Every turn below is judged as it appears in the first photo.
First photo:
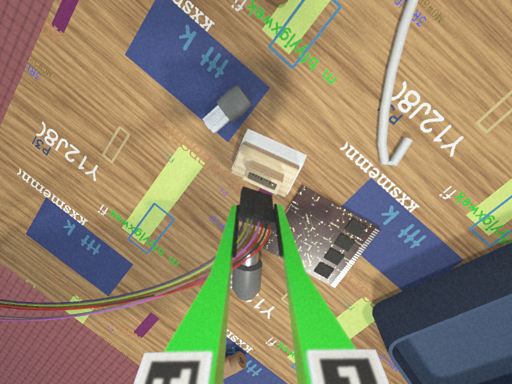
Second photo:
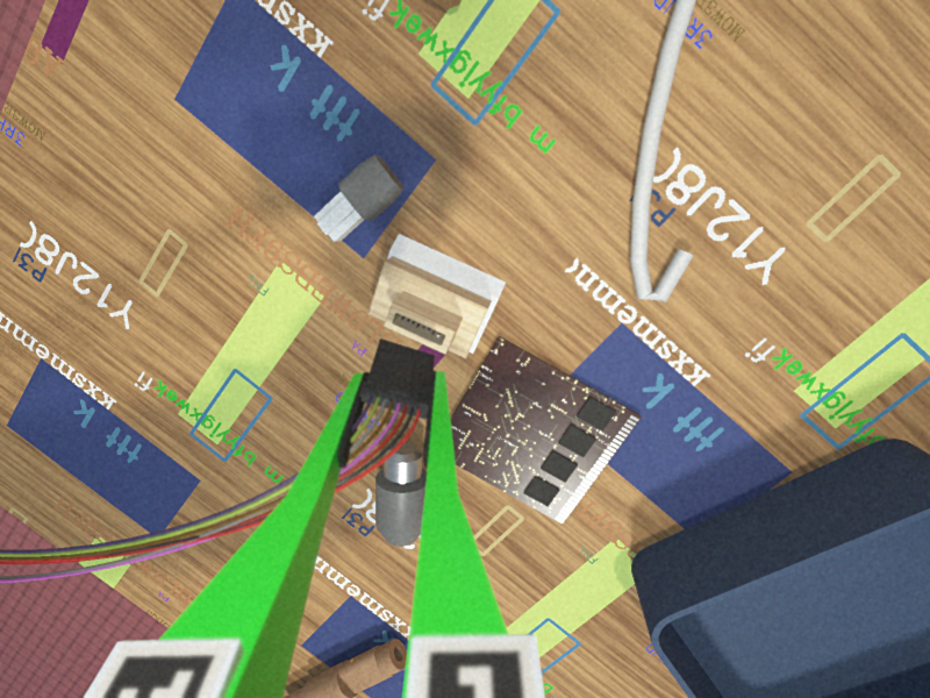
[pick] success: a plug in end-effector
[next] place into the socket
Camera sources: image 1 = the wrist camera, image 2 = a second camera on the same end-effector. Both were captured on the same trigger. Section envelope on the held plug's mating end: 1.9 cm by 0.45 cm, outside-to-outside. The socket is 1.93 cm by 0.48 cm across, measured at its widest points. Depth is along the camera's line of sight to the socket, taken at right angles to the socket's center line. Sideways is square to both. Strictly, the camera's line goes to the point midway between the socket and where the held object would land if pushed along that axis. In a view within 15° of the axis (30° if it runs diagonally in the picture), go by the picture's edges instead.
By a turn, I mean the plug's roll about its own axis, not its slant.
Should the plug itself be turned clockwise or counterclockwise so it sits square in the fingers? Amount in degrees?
counterclockwise, 21 deg
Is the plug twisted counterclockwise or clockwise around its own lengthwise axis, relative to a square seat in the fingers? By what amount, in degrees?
clockwise, 21 deg
